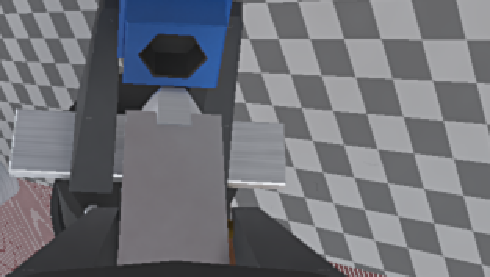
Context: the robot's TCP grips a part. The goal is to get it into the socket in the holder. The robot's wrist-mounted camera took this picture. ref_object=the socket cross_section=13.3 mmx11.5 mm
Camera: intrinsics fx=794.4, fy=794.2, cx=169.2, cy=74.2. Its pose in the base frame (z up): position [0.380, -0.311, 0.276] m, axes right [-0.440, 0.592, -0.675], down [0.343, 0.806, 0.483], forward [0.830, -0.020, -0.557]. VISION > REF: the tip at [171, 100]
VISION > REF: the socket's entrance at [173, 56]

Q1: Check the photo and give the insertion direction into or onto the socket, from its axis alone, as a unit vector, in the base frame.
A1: [0.32, -0.59, -0.74]

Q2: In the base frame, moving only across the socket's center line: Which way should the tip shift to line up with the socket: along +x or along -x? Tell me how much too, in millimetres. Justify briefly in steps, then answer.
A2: Move right ≈ 0.2 mm, along [-0.44, 0.59, -0.67]
Move to the far side ≈ -0.6 mm, along [0.84, 0.54, -0.07]
x: 0.2 × -0.44 + -0.6 × 0.84 = -0.6 mm
Final answer: 0.6 mm -x

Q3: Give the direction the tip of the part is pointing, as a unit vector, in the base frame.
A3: [0.32, -0.59, -0.74]
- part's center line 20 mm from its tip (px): [171, 186]
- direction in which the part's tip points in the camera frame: [0.00, -0.72, 0.69]
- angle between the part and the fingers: 38°
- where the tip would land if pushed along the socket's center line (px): [172, 58]
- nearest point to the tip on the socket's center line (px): [173, 98]
